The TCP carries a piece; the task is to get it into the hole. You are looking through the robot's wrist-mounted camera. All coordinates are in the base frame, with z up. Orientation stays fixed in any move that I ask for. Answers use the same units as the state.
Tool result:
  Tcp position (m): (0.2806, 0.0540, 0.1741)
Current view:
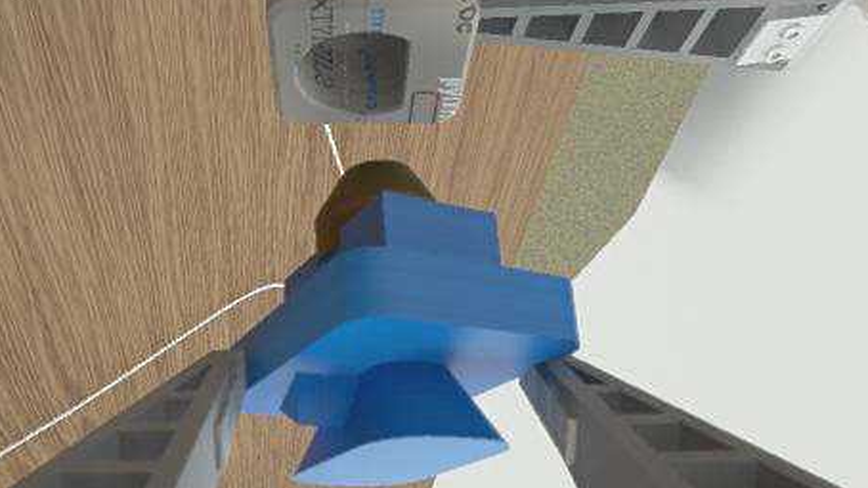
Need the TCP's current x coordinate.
0.2806 m
